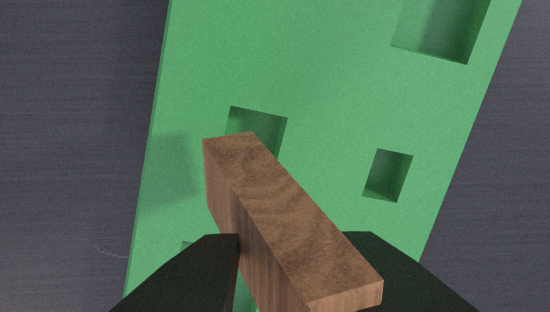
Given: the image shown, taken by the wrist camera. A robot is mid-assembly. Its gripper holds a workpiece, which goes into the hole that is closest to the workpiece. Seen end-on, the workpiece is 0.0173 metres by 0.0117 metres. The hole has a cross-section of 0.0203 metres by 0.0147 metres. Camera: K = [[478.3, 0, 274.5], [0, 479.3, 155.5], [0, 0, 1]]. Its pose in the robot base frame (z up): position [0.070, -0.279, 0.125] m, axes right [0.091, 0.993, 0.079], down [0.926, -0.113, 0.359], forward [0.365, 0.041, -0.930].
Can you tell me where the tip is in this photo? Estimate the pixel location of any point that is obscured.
x=228, y=167

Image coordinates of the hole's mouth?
x=250, y=149

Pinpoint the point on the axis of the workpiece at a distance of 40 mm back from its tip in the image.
x=297, y=273

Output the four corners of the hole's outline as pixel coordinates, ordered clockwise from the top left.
x=230, y=105, x=288, y=117, x=269, y=189, x=214, y=179

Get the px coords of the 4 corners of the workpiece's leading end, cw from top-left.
x=203, y=140, x=248, y=132, x=250, y=193, x=208, y=201

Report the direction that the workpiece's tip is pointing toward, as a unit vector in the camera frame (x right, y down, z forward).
[-0.37, -0.41, 0.84]

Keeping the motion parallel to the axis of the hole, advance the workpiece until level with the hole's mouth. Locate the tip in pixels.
x=228, y=150

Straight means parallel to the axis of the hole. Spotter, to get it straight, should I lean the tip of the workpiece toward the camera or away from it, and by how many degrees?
Away from the camera, 4.9°

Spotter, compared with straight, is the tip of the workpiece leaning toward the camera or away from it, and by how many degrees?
Toward the camera, 4.9°

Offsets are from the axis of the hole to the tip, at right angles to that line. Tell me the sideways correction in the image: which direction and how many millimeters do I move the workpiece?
Right, 6 mm

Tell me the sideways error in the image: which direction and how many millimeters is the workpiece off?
Left, 6 mm

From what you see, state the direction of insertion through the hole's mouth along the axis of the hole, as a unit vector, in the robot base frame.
[0.00, 0.00, -1.00]

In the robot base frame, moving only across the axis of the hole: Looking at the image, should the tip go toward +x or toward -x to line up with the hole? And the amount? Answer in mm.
0 mm

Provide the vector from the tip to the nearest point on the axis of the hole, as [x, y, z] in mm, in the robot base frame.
[0.2, 5.6, 0.0]

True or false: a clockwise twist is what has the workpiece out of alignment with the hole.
False

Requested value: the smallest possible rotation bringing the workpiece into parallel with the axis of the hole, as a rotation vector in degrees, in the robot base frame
[16, -6, 0]

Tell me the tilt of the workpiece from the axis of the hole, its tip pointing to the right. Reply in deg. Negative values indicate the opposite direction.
-16.9

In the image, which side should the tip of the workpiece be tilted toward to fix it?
Right
